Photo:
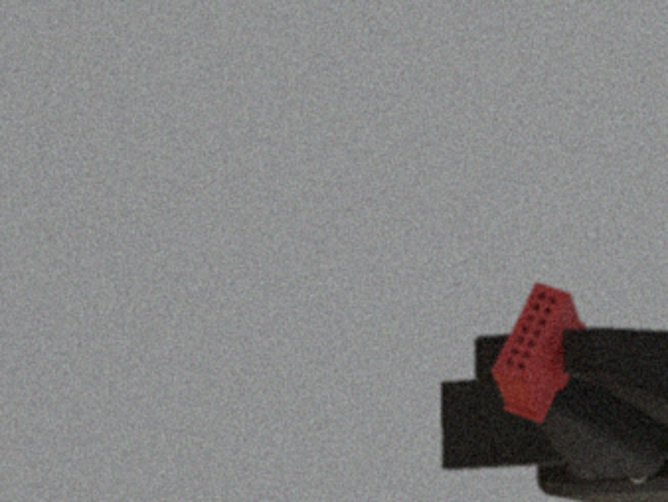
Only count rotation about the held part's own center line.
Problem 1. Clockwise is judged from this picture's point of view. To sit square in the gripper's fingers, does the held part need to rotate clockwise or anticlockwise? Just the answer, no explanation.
Anticlockwise
